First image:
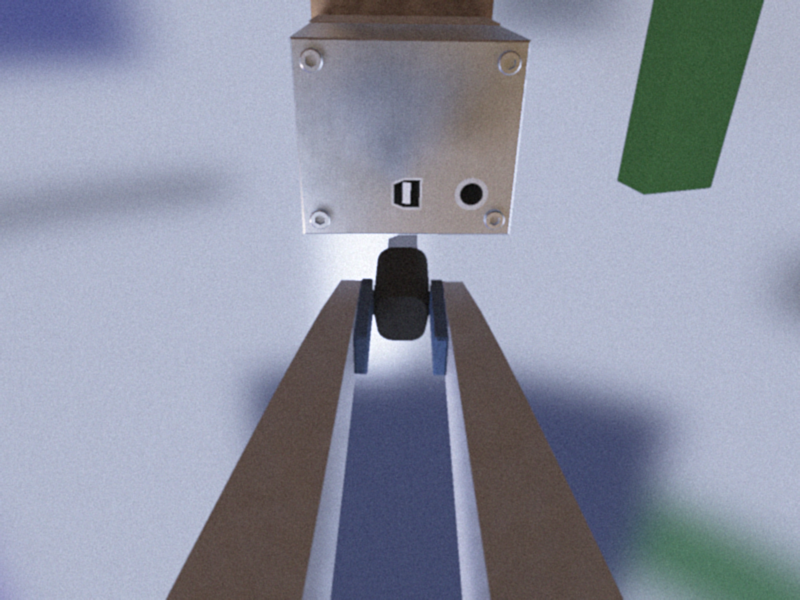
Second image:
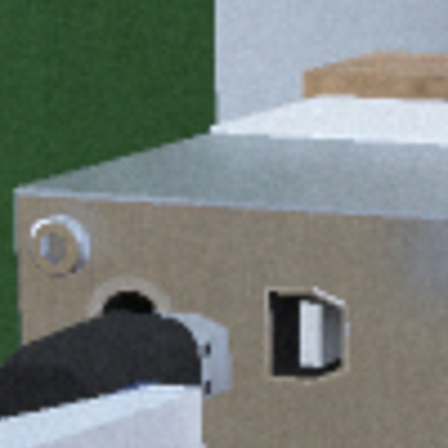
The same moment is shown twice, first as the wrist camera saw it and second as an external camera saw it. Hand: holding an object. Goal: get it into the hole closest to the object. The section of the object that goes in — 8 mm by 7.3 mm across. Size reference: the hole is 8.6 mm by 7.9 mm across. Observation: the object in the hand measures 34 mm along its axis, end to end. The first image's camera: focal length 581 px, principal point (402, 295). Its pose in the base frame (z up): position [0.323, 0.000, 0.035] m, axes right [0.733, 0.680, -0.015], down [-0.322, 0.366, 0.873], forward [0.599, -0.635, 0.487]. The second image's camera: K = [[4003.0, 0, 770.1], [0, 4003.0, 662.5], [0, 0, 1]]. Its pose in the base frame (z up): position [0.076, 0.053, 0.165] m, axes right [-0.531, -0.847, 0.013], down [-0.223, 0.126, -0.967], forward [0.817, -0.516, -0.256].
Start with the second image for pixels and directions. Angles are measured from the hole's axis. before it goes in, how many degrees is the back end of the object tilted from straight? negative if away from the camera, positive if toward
+2°
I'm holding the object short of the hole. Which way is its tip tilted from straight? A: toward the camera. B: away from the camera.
B
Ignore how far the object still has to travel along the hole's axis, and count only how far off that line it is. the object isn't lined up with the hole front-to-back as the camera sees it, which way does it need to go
back, away from the camera
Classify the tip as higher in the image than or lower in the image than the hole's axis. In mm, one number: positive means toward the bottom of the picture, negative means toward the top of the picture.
-2.4
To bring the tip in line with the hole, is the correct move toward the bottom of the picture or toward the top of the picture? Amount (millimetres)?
Down, 2.4 mm
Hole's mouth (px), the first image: (406, 193)
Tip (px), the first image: (402, 248)
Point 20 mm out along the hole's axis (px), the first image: (409, 218)
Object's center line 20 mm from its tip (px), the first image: (401, 285)
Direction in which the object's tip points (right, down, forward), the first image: [0.01, -0.49, 0.87]
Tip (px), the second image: (194, 356)
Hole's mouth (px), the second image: (306, 336)
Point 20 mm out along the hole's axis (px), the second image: (224, 370)
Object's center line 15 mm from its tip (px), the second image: (129, 384)
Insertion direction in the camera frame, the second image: [0.29, -0.24, 0.93]
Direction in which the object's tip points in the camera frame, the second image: [0.25, -0.24, 0.94]
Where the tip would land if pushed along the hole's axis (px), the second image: (325, 303)
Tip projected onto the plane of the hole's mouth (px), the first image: (399, 205)
